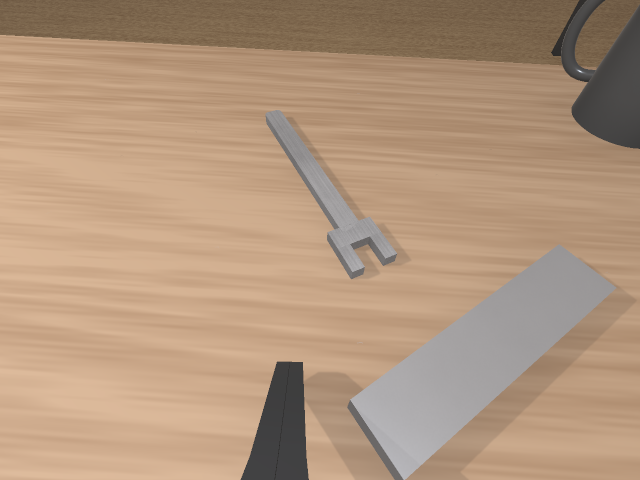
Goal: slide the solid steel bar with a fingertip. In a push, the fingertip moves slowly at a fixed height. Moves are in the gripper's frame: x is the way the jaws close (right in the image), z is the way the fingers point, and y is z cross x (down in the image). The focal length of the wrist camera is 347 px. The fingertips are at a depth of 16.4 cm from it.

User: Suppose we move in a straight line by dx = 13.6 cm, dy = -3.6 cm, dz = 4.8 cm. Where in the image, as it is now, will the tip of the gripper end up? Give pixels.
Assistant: (528, 264)

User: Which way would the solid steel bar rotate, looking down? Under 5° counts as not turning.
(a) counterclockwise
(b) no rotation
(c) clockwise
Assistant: b
